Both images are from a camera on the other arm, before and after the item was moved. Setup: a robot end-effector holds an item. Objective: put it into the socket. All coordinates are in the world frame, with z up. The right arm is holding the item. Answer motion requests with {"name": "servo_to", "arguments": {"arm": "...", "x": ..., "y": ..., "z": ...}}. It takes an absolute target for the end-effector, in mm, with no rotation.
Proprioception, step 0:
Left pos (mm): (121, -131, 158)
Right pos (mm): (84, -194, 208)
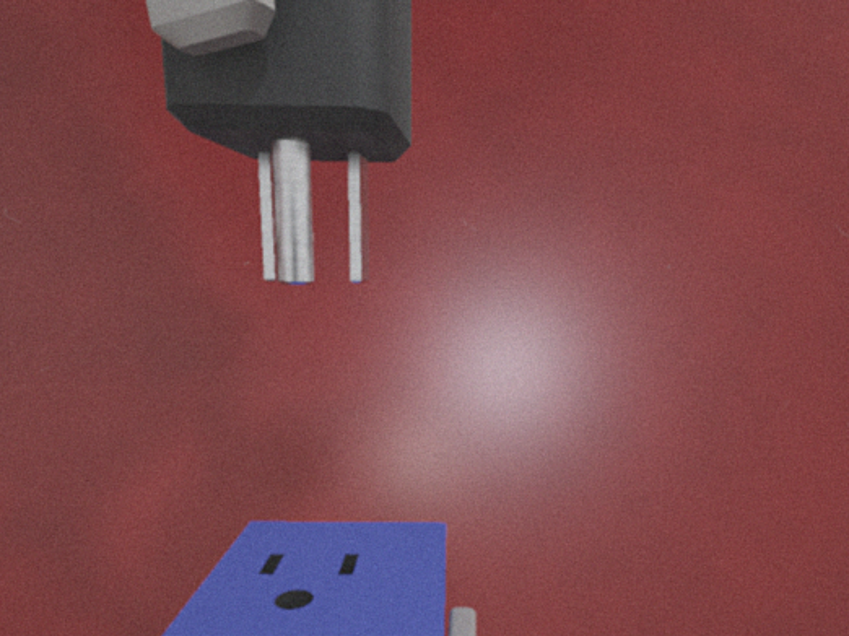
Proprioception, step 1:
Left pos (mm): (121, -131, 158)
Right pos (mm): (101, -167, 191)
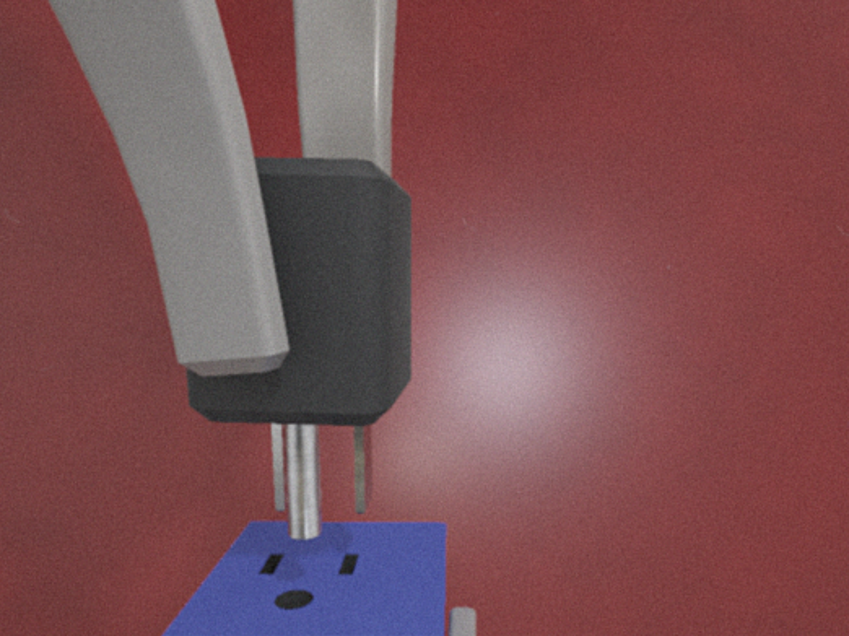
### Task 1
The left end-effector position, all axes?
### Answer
(121, -131, 158)

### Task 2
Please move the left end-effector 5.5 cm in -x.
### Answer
{"name": "servo_to", "arguments": {"arm": "left", "x": 66, "y": -131, "z": 158}}
